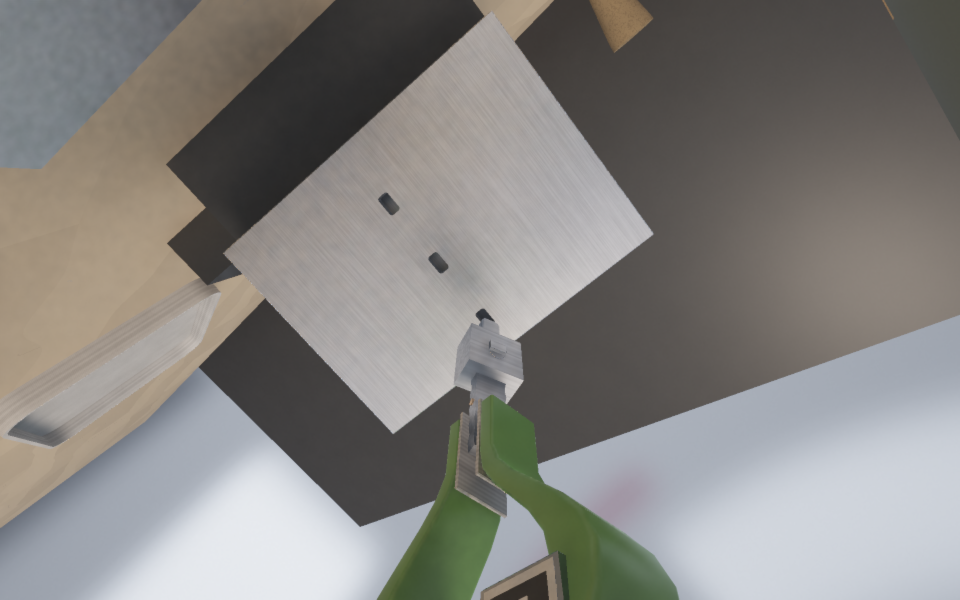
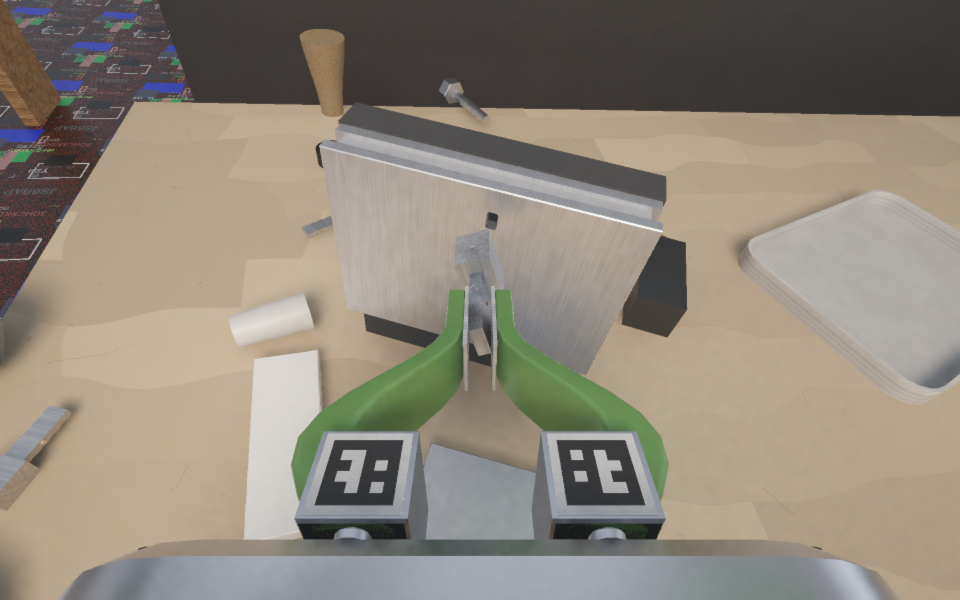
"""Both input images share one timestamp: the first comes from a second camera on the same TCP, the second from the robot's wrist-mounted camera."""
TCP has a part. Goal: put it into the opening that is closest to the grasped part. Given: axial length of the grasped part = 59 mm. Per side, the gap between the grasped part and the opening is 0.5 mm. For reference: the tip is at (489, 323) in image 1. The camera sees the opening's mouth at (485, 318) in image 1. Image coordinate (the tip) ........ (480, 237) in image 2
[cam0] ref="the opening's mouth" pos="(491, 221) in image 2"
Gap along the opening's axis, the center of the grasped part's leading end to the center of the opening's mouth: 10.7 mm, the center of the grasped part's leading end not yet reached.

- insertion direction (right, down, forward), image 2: [0.25, -0.71, 0.65]
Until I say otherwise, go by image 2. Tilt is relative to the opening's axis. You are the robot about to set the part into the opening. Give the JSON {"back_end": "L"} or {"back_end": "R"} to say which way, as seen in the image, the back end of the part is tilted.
{"back_end": "R"}
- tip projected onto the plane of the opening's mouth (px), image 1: (488, 315)
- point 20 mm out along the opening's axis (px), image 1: (485, 333)
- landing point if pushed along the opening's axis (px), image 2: (487, 220)
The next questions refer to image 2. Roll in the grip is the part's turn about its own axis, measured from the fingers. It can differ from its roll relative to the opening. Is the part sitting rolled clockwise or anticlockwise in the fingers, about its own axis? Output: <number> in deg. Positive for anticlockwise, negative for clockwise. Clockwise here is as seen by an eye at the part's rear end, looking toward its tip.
+17
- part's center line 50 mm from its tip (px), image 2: (480, 321)
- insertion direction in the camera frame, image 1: [0.00, -0.22, 0.97]
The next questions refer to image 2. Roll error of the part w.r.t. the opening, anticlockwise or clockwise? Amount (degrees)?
anticlockwise, 25°
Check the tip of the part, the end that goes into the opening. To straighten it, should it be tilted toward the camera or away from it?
Toward the camera
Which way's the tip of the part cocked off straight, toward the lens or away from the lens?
Away
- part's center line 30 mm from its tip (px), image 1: (488, 378)
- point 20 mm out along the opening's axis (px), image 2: (478, 254)
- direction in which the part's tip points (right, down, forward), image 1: [0.02, -0.53, 0.85]
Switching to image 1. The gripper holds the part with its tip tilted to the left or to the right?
The tip is tilted to the right.
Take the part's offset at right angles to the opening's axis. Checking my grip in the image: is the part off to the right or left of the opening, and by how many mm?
Right, 1.3 mm
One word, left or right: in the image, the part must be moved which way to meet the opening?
left
